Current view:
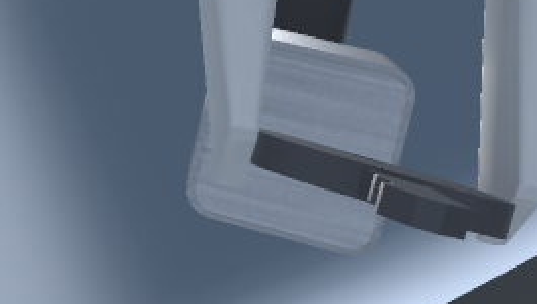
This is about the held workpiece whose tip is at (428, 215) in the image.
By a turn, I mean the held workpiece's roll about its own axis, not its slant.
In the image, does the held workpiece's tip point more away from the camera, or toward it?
toward

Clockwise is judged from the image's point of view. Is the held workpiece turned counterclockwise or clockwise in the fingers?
clockwise
